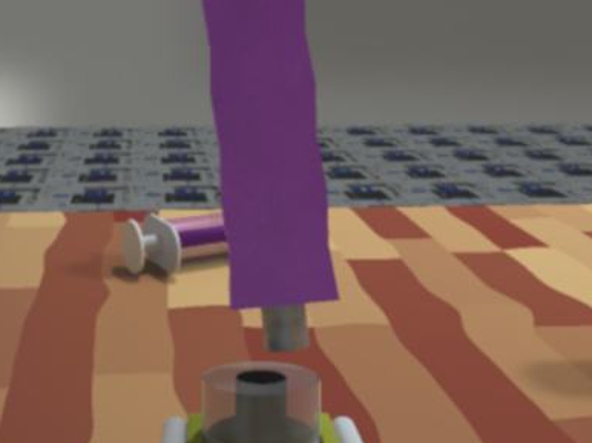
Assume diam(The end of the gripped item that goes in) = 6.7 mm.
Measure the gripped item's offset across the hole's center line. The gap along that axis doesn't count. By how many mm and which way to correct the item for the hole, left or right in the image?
3.8 mm left
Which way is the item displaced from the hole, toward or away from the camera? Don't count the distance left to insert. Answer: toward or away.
away
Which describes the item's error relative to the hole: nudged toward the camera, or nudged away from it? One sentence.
It's nudged away from the camera.
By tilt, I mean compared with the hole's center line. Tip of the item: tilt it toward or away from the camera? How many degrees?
Away, 5.8°
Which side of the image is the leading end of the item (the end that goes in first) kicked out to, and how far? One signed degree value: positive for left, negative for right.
-5.7°
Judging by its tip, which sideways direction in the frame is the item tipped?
Right
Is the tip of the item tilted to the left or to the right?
The tip is tilted to the right.
